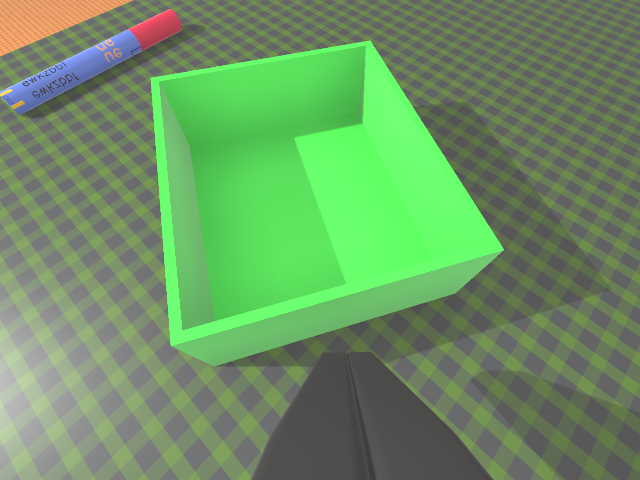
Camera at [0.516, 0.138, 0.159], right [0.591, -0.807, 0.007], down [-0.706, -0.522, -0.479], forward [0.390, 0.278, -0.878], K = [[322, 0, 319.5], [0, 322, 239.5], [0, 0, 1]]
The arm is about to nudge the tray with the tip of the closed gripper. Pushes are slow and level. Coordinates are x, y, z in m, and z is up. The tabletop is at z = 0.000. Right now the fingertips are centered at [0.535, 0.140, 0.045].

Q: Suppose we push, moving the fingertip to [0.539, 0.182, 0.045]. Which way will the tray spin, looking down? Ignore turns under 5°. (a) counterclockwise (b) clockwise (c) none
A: b
